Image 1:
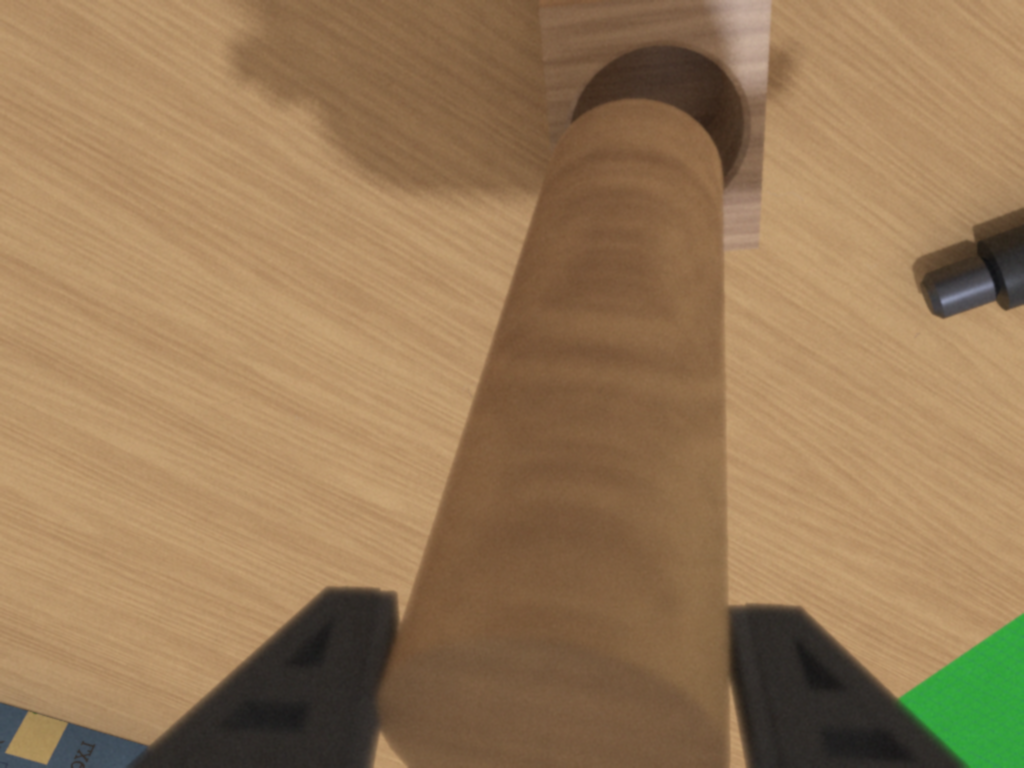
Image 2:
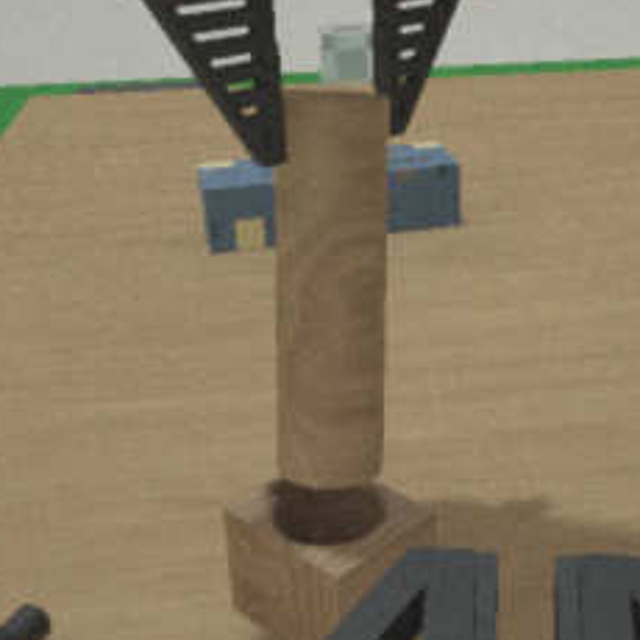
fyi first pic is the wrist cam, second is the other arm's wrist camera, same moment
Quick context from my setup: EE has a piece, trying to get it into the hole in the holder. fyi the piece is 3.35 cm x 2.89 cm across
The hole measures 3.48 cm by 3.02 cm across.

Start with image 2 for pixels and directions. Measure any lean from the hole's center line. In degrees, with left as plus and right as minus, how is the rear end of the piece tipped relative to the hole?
-3°
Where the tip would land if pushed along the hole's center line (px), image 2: (332, 497)
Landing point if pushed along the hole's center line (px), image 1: (629, 160)
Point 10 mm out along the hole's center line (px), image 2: (327, 479)
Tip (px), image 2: (330, 465)
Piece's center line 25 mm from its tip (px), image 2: (330, 379)
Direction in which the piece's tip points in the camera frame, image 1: [0.18, -0.62, 0.76]
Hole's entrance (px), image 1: (656, 136)
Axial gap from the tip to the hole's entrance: 10.3 mm
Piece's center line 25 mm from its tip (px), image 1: (621, 261)
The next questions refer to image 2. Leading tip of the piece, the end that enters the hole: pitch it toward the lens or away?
Away
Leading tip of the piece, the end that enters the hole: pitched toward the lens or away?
Toward the lens
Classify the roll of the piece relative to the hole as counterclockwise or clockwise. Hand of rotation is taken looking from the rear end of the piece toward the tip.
Clockwise
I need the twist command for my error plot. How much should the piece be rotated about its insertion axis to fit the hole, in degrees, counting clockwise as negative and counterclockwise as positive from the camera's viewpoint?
7°
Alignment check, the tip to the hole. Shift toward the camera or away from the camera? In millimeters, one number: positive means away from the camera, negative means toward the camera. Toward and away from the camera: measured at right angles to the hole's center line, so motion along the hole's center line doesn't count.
-6.1
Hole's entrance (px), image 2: (329, 510)
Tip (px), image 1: (633, 183)
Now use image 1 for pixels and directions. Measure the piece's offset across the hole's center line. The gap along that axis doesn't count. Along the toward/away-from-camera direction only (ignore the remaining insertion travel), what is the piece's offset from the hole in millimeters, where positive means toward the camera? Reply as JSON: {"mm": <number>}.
{"mm": -3.0}
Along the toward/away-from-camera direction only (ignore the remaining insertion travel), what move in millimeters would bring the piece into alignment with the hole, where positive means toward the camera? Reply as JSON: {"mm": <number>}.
{"mm": 3.0}
